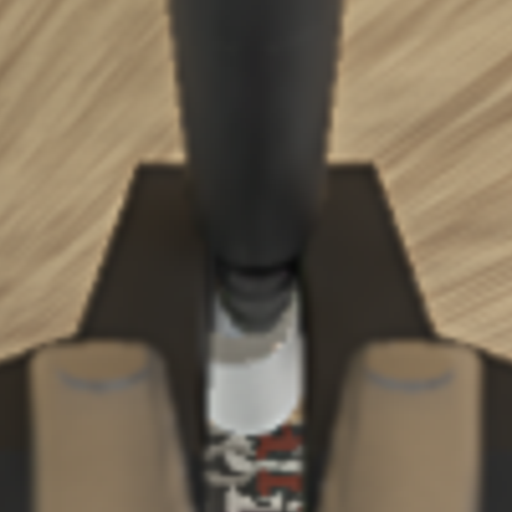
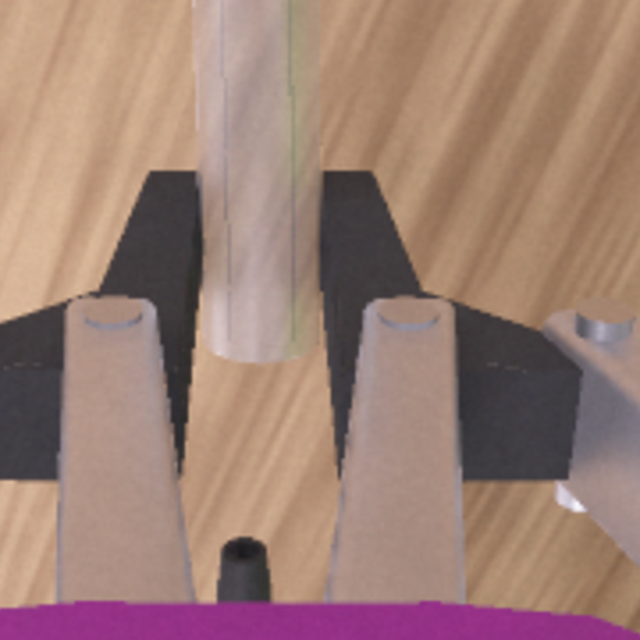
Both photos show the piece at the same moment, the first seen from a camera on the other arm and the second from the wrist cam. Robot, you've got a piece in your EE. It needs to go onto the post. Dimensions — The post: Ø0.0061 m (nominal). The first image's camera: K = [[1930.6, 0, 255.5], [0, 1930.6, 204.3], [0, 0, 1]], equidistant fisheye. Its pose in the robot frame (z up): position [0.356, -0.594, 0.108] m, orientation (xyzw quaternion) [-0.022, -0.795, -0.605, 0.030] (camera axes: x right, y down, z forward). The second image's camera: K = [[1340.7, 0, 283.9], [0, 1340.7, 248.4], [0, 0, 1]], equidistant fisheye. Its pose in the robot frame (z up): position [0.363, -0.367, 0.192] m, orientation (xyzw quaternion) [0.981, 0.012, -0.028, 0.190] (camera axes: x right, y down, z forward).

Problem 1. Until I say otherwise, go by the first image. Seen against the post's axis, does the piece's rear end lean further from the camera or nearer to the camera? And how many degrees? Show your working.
Leading end at (234, 301)
30 mm back along its center line: (243, 356)
If it were straight, that would be at (237, 373)
The difference has a component of 17.1 px further from the camera
At about 9.36 px/mm, that's 17.1 / 9.36 = 1.8 mm
Its rear end leans asin(1.8 / 30) = 3° that way, so its leading end points nearer to the camera
Answer: Further, 3 degrees
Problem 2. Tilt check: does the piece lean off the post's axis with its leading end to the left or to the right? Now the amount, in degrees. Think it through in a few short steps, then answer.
Leading end at (234, 301)
30 mm back along its center line: (243, 356)
If it were straight, that would be at (237, 373)
The difference has a component of 6.1 px to the right
At about 9.6 px/mm, that's 6.1 / 9.6 = 0.6 mm
Its rear end leans asin(0.6 / 30) = 1° that way, so its leading end points to the left
Answer: Left, 1 degree
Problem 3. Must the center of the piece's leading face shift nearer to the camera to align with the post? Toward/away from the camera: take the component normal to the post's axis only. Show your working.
The first image: leading end at (234, 301), post at (256, 305)
The second image: leading end at (262, 339), post at (244, 550)
Let g be the gap along the axis, d the offset away from the first image's camera, and s the offset to the right in the first image
s ≈ -1.7 mm
In the first image it looks -0.4 mm out along the axis: 0.25 g - 0.97 d - 0.02 s = -0.4
In the second image it looks 21.1 mm out along the axis: 0.8 g + 0.6 d + 0.02 s = 21.1
Solving: g = 21.9 mm, d = 6.1 mm
Answer: Yes
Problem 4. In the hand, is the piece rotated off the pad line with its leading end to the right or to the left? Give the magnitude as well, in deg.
Left, 1 degree
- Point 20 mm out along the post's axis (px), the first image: (256, 362)
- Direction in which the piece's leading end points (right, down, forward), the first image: [-0.02, -0.24, -0.97]
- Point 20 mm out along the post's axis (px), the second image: (243, 385)
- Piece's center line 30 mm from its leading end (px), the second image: (257, 46)
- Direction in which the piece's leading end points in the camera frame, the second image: [0.01, 0.94, 0.35]
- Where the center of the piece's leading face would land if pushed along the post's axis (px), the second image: (261, 517)
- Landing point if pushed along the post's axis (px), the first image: (231, 230)
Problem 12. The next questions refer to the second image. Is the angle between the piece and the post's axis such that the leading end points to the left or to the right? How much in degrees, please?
Right, 1 degree
